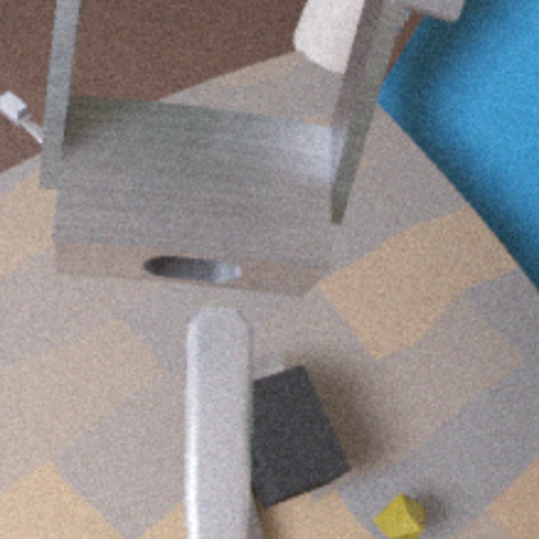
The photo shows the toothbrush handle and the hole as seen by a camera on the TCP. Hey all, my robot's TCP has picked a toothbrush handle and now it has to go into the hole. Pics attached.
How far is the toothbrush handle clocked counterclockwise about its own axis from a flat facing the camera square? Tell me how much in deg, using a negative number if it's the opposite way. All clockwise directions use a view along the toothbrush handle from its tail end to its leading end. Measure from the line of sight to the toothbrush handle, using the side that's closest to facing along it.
-10

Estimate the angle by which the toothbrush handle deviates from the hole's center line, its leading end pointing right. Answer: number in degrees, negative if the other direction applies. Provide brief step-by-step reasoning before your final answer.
Leading end at [220, 310]
30 mm back along its center line: [218, 444]
If it were straight, that would be at [214, 443]
The difference has a component of 3.9 px right
At about 4.72 px/mm, that's 3.9 / 4.72 = 0.8 mm
Its tail end leans asin(0.8 / 30) = 2° that way, so its leading end points left
So: -2

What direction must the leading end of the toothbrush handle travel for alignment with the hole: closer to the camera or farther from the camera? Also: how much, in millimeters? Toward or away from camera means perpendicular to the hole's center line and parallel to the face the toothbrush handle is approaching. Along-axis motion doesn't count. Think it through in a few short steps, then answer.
Leading end at [220, 310], hole at [192, 269]
Gap along the axis ≈ 8.3 mm
Pushed straight in, it lands at [222, 275]
Its miss has a component of 5.1 px farther from the camera
Scale that way ≈ 1.71 px/mm
Offset = 5.1 / 1.71 = 3.0 mm
So: 3.0 mm closer

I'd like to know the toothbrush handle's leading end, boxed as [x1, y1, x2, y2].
[201, 307, 239, 313]

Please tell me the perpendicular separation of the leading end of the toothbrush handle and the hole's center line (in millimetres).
7.3
